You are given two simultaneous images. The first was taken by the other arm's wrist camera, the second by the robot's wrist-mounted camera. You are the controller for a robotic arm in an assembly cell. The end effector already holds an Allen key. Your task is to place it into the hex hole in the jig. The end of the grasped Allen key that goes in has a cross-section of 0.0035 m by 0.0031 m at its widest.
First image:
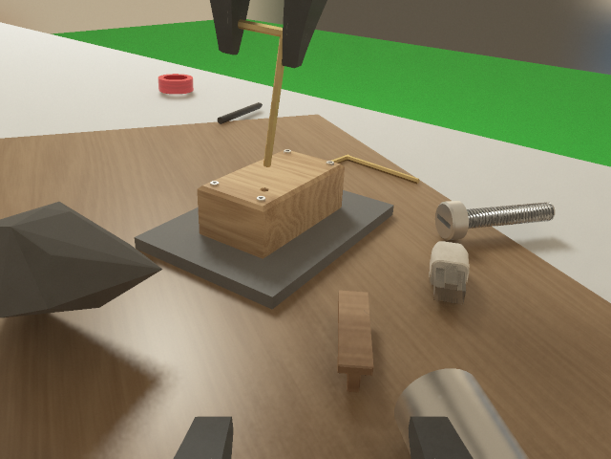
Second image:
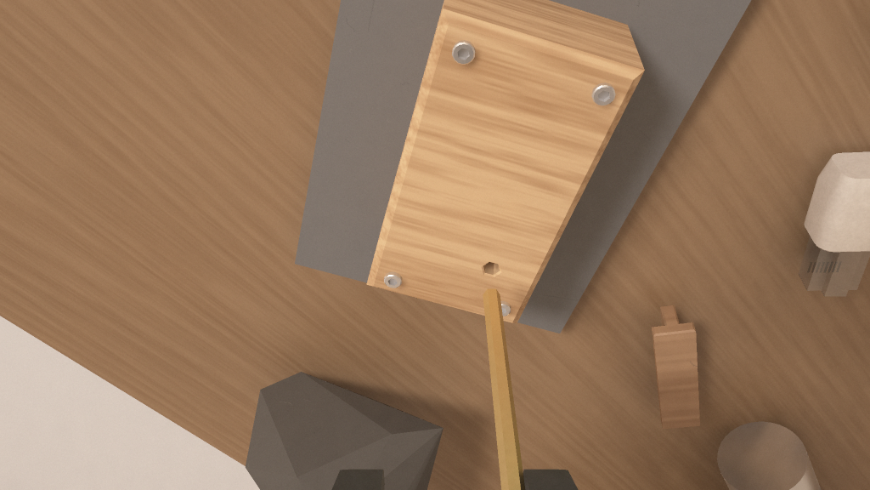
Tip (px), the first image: (266, 166)
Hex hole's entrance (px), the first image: (264, 189)
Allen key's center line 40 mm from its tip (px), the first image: (279, 72)
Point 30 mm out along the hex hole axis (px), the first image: (265, 122)
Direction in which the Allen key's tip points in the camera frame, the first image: [-0.15, 0.89, 0.42]
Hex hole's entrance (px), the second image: (491, 269)
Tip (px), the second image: (491, 293)
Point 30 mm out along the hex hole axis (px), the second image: (487, 375)
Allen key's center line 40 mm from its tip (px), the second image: (509, 455)
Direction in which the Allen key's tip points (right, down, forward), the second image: [0.00, -0.57, 0.82]
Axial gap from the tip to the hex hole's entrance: 10.2 mm
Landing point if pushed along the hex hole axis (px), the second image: (492, 262)
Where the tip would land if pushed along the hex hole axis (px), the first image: (266, 187)
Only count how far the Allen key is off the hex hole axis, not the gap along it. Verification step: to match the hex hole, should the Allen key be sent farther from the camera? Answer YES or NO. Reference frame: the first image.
NO
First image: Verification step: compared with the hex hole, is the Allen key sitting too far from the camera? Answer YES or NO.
YES
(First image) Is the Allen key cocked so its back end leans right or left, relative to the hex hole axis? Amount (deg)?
Right, 6°
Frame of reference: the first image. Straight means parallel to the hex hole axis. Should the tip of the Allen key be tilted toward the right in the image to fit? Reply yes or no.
yes
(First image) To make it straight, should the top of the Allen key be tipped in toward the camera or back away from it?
It should be tipped 2 degrees in toward the camera.
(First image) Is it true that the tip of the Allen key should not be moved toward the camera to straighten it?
Yes
